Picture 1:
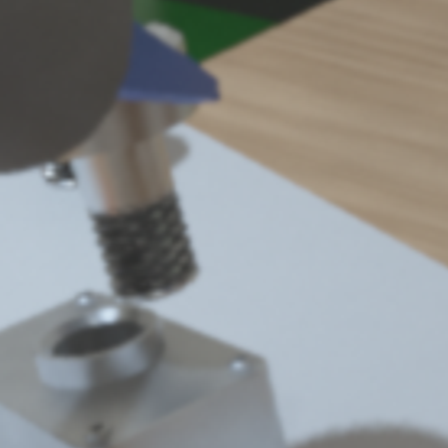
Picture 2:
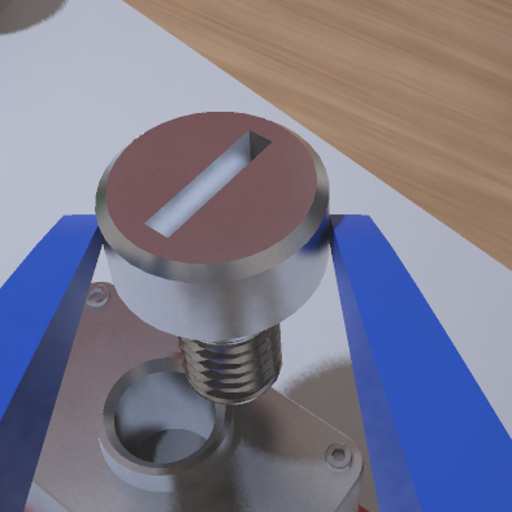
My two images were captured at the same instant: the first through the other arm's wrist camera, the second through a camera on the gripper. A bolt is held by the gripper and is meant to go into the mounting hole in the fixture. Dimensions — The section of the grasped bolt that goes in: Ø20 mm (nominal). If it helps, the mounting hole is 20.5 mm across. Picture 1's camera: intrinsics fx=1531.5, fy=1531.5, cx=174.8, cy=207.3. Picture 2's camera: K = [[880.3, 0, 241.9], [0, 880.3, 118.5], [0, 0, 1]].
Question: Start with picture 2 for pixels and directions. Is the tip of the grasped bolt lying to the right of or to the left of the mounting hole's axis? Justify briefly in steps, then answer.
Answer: Tip at (232,362), mounting hole at (164,409)
Gap along the axis ≈ 7.4 mm
Pushed straight in, it lands at (233,383)
Its miss has a component of 71.8 px to the right
Scale that way ≈ 4.96 px/mm
Offset = 71.8 / 4.96 = 14.5 mm
=> Right

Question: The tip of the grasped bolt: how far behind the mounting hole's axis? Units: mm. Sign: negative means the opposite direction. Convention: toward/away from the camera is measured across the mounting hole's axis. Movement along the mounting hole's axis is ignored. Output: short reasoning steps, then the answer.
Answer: Picture 2: tip at (232,362), mounting hole at (164,409)
Picture 1: tip at (156,284), mounting hole at (95,332)
Let g be the gap along the axis, d the offset away from picture 2's camera, and s the offset to the right in picture 2
s ≈ 14.5 mm
In picture 2 it looks 6.4 mm out along the axis: 0.52 g + 0.85 d - 0.06 s = 6.4
In picture 1 it looks 6.3 mm out along the axis: 0.93 g + 0.33 d - 0.13 s = 6.3
Solving: g = 7.4 mm, d = 4.0 mm
=> 4.0

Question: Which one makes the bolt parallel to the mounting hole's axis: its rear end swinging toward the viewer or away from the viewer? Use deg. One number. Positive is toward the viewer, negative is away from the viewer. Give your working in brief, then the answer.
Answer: If it were straight, the bolt would be seen about 34° from end-on
It's seen about 33° from end-on
Its rear end leans 34 - 33 = 1° toward the viewer, so its tip points away from the viewer
=> -1
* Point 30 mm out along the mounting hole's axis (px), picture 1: (61,201)
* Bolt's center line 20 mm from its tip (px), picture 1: (130,197)
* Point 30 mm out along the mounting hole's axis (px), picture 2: (150,318)
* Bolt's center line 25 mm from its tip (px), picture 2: (223,284)
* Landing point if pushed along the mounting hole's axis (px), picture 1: (164,316)

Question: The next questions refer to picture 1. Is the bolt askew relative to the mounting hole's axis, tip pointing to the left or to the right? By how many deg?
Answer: 2° right

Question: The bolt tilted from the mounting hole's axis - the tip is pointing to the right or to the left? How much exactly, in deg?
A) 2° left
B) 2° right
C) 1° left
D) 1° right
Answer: B
